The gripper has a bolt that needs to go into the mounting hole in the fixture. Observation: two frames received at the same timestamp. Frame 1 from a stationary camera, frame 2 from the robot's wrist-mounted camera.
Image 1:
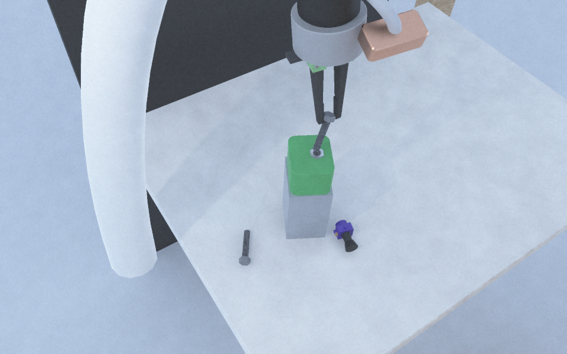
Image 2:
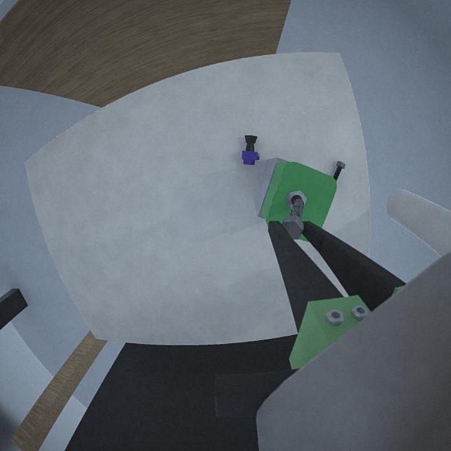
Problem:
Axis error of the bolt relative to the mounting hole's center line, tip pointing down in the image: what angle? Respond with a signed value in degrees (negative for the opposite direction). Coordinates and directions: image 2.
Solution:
-9
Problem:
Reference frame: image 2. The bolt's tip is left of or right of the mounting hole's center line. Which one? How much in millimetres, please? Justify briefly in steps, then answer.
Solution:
Tip at (299, 203), mounting hole at (296, 200)
Gap along the axis ≈ 4.9 mm
Pushed straight in, it lands at (297, 202)
Its miss has a component of 1.4 px right
Scale that way ≈ 0.98 px/mm
Offset = 1.4 / 0.98 = 1.4 mm
=> right, 1.4 mm
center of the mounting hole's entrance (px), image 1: (317, 152)
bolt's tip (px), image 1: (315, 149)
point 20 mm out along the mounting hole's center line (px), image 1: (318, 143)
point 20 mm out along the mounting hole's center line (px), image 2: (302, 204)
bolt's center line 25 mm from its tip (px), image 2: (296, 213)
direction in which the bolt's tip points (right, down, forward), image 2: [0.42, -0.44, 0.80]
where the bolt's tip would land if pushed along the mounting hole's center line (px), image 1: (315, 151)
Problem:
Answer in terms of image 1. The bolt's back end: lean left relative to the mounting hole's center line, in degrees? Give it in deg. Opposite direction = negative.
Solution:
-12
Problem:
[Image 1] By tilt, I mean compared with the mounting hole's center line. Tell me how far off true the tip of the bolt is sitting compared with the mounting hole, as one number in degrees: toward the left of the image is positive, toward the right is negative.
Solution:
12°
